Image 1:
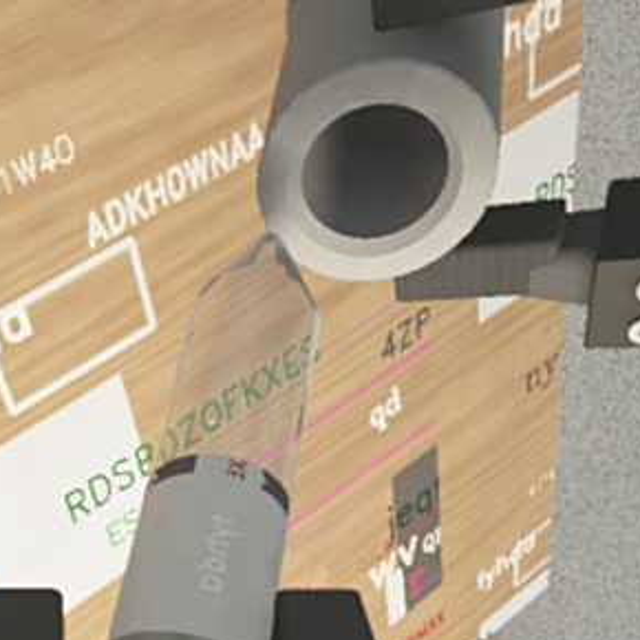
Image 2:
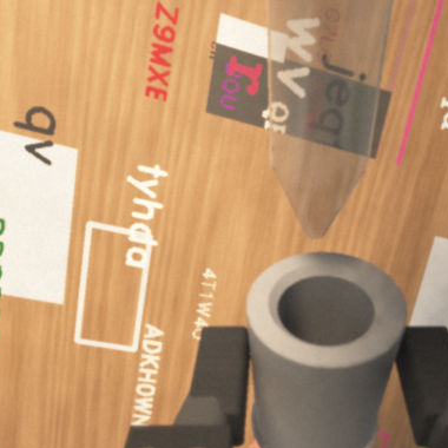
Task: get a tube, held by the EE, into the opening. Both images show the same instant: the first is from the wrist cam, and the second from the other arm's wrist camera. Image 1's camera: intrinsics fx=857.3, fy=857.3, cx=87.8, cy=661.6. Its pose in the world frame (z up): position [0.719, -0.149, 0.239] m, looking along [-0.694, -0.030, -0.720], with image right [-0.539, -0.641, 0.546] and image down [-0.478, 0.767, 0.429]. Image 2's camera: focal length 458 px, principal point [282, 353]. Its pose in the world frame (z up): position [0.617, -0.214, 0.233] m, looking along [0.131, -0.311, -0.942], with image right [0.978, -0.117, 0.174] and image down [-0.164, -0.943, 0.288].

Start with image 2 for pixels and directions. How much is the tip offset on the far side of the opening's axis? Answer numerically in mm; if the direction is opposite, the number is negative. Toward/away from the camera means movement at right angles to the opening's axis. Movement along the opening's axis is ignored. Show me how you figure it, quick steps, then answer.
Image 2: tip at [314, 232], opening at [326, 302]
Image 1: tip at [269, 246], opening at [371, 184]
Let g be the gap along the axis, d the offset away from image 2's camera, and s the offset to the right in image 2
s ≈ -3.9 mm
In image 2 it looks 15.2 mm out along the axis: 0.71 g + 0.71 d + 0.02 s = 15.2
In image 1 it looks -14.1 mm across the axis (right is positive): -0.99 d - 0.11 s = -14.1
Solving: g = 6.8 mm, d = 14.7 mm
So: 14.7

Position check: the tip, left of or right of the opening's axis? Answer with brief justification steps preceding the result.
Tip at [314, 232], opening at [326, 302]
Gap along the axis ≈ 7.0 mm
Pushed straight in, it lands at [312, 257]
Its miss has a component of 17.4 px left
Scale that way ≈ 4.44 px/mm
Offset = 17.4 / 4.44 = 3.9 mm
So: Left
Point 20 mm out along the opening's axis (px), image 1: [359, 274]
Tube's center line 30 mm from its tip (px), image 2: [323, 88]
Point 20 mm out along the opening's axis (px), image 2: [334, 224]
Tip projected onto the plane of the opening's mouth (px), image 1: [275, 217]
